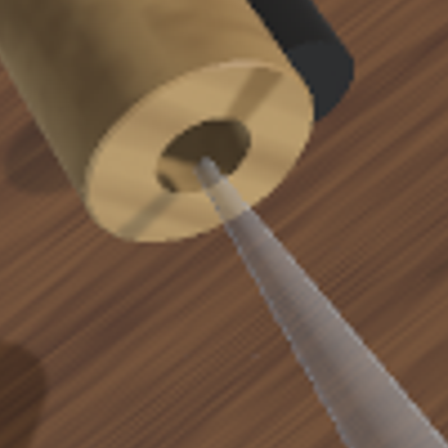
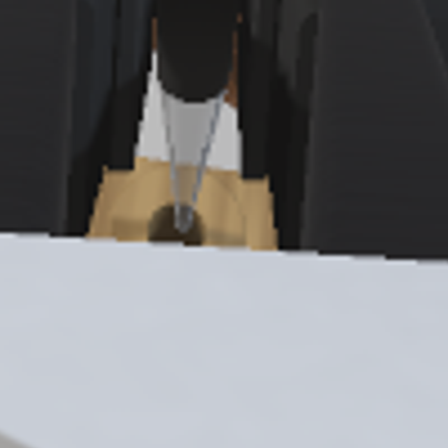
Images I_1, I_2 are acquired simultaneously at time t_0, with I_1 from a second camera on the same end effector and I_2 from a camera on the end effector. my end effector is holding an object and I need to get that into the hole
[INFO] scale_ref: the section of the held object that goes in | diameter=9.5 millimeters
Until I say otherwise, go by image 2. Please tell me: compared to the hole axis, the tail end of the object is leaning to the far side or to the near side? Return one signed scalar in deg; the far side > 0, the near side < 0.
0
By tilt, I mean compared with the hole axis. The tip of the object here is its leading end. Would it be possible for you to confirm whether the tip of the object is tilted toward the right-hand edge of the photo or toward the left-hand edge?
It is tilted toward the right-hand edge.
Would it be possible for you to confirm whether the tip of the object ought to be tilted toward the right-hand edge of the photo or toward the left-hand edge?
It ought to be tilted toward the left-hand edge.
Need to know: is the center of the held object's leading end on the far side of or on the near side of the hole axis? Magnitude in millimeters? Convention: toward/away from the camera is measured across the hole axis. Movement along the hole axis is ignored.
far side, 0.8 mm
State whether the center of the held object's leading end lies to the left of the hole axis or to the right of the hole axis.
right
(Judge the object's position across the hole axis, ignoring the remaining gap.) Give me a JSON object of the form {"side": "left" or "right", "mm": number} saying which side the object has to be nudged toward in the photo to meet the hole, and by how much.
{"side": "left", "mm": 1.0}
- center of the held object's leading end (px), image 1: (203, 166)
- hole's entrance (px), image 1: (203, 156)
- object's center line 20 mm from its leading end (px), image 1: (299, 307)
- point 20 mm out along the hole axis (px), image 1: (295, 301)
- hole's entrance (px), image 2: (176, 231)
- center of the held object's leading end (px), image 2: (183, 227)
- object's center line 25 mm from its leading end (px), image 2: (187, 165)
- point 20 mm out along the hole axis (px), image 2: (183, 184)
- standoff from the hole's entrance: 0.2 mm
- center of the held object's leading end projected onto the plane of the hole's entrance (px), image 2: (183, 227)
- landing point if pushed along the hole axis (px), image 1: (202, 165)
